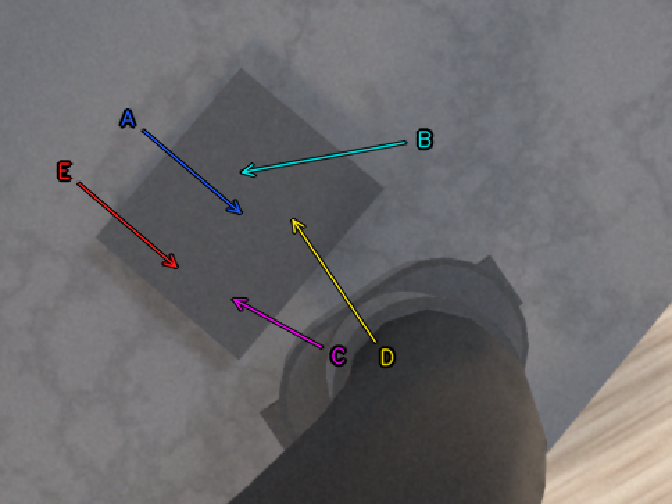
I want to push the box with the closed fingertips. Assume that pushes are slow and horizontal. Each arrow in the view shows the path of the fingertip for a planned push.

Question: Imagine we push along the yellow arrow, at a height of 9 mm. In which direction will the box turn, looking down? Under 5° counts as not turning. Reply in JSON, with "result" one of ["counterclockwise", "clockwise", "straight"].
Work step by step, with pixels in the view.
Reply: The push goes from [375, 342] to [293, 220].
In the view, it goes mostly up.
The center of mass is at [242, 214].
The push's line passes right of the center of mass.
Pushing up, right of the center of mass, turns it counterclockwise.
Answer: {"result": "counterclockwise"}
